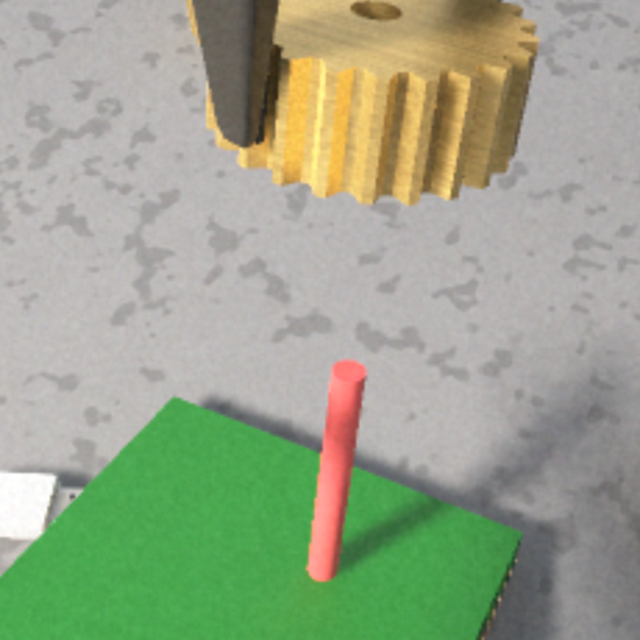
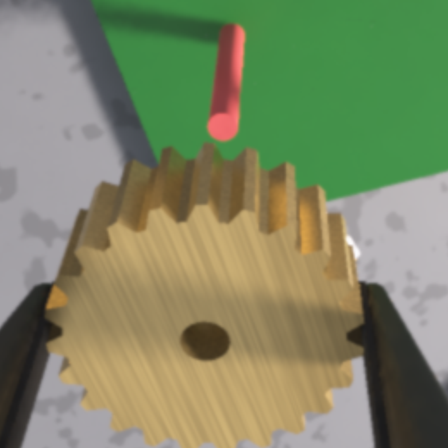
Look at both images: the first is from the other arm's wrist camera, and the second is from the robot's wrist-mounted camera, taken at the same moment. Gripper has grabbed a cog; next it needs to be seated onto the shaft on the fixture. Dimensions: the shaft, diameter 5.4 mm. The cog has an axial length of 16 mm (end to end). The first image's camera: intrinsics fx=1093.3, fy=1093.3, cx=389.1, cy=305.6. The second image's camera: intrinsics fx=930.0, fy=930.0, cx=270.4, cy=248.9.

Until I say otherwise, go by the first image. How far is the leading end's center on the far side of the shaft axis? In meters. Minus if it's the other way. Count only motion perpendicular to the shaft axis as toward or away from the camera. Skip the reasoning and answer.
0.0019
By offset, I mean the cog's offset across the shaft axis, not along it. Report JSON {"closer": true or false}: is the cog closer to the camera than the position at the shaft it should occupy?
{"closer": false}
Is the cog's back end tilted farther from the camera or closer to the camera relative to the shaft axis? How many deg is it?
0 degrees
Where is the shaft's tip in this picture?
(349, 370)
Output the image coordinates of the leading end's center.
(362, 125)
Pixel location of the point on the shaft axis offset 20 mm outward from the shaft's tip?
(363, 263)
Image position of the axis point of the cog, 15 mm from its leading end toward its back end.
(375, 19)
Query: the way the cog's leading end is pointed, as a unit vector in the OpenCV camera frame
[-0.12, 0.81, 0.58]
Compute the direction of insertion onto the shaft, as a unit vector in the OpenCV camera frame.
[-0.12, 0.81, 0.58]
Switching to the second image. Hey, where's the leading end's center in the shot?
(211, 271)
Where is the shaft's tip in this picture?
(222, 127)
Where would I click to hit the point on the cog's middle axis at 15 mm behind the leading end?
(205, 335)
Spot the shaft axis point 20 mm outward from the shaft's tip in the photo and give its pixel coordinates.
(217, 181)
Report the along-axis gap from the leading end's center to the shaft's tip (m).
0.0409 m
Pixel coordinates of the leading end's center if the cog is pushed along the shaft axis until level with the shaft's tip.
(223, 142)
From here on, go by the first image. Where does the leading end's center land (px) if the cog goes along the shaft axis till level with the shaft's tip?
(333, 361)
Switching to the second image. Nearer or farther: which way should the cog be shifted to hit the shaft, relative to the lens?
Nearer
